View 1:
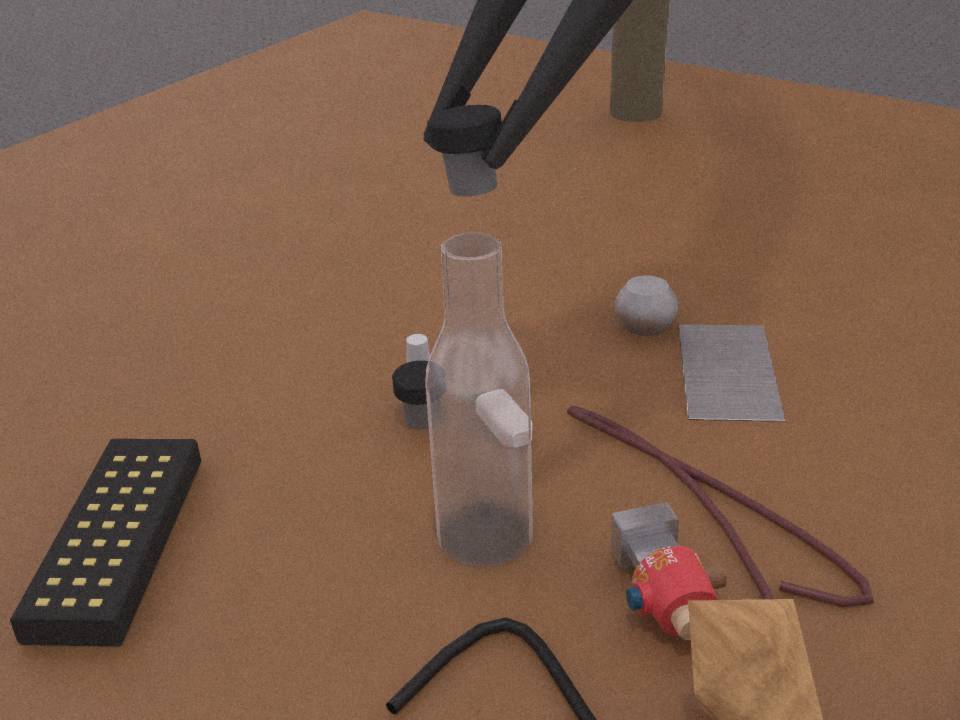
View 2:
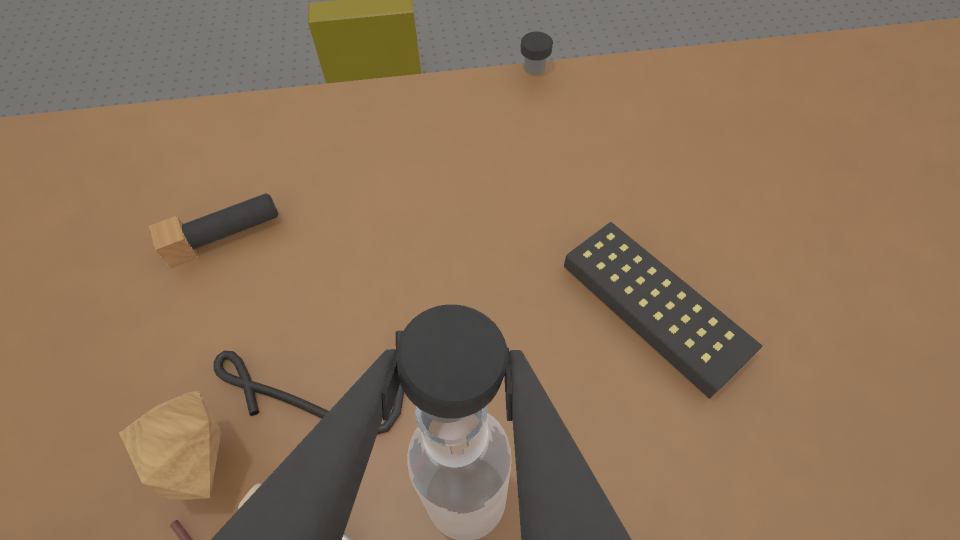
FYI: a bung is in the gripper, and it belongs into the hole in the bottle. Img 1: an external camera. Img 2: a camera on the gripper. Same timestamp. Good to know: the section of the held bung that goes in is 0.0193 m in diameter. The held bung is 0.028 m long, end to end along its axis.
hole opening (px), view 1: (471, 245)
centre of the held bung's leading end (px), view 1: (473, 188)
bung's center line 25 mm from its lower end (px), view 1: (464, 122)
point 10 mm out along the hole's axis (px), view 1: (469, 221)
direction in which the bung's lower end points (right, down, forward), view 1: [0.13, 0.88, 0.46]
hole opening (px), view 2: (451, 408)
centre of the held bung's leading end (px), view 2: (446, 392)
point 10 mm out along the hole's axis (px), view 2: (449, 398)
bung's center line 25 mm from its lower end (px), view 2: (452, 356)
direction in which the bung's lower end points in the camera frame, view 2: [-0.11, 0.54, 0.84]
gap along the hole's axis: 23 mm
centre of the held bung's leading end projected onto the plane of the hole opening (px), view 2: (451, 417)
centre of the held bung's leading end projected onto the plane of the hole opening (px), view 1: (476, 242)

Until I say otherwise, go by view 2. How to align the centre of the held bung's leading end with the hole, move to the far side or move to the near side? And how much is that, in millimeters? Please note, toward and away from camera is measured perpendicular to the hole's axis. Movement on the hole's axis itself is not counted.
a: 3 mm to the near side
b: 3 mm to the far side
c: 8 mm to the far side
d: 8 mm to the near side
b

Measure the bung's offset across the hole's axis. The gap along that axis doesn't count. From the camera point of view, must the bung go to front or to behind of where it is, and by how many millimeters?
To behind, 3 mm

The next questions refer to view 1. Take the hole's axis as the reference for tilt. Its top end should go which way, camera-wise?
Toward the camera.

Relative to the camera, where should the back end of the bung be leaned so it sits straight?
Toward the camera
